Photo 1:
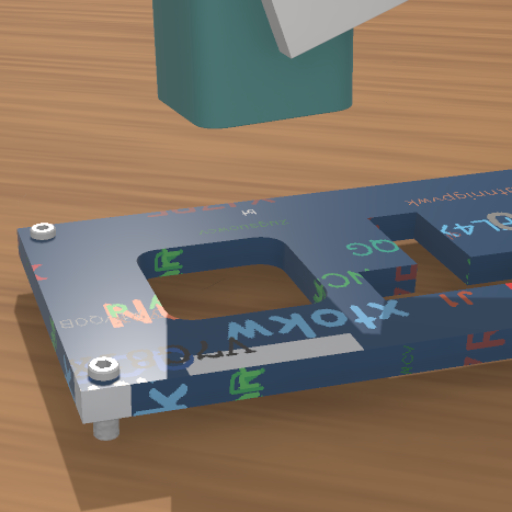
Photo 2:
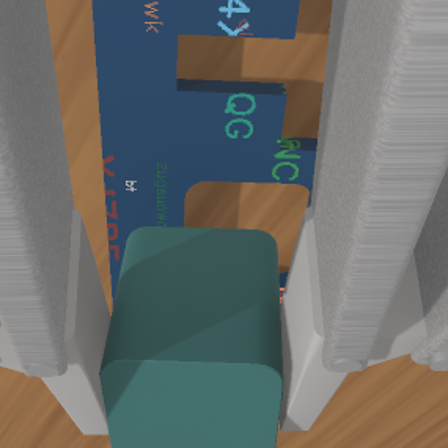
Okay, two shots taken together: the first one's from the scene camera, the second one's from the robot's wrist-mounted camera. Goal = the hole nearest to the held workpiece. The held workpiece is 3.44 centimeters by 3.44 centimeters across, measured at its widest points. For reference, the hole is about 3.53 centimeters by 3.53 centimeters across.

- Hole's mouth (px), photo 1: (228, 275)
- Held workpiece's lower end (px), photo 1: (251, 101)
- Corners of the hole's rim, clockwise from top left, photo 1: (130, 252), (277, 234), (336, 300), (172, 323)
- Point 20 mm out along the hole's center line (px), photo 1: (230, 189)
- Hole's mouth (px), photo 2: (245, 238)
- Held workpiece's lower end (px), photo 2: (202, 287)
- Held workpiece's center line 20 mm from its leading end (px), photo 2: (197, 346)
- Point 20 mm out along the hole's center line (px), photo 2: (250, 281)
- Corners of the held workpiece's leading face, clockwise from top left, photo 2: (124, 225), (279, 229), (268, 340), (136, 336)
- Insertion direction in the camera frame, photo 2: [-0.03, -0.73, 0.69]
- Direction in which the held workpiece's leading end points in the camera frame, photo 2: [0.04, -0.74, 0.67]
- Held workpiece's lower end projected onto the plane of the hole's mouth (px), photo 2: (200, 209)
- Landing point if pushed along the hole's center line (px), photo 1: (247, 246)
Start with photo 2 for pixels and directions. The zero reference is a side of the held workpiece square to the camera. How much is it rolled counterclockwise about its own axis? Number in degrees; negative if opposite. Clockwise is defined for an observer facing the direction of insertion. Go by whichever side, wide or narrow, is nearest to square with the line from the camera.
4
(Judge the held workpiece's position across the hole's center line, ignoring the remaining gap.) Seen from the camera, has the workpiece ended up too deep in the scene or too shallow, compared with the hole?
Too shallow
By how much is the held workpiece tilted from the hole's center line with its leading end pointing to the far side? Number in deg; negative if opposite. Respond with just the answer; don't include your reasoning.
-1
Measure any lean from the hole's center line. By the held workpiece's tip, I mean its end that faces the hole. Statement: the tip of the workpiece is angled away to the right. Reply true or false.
true
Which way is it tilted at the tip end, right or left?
right
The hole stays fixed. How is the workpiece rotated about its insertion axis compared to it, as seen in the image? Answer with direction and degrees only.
counterclockwise 3 degrees
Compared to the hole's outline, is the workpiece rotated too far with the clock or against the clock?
against
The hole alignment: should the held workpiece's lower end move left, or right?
Right
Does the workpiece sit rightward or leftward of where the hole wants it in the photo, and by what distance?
Leftward, 12.1 mm
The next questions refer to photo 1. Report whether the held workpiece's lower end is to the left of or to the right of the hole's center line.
Right
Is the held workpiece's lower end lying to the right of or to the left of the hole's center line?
Right
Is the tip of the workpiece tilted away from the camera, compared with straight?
No
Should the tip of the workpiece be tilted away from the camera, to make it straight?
Yes
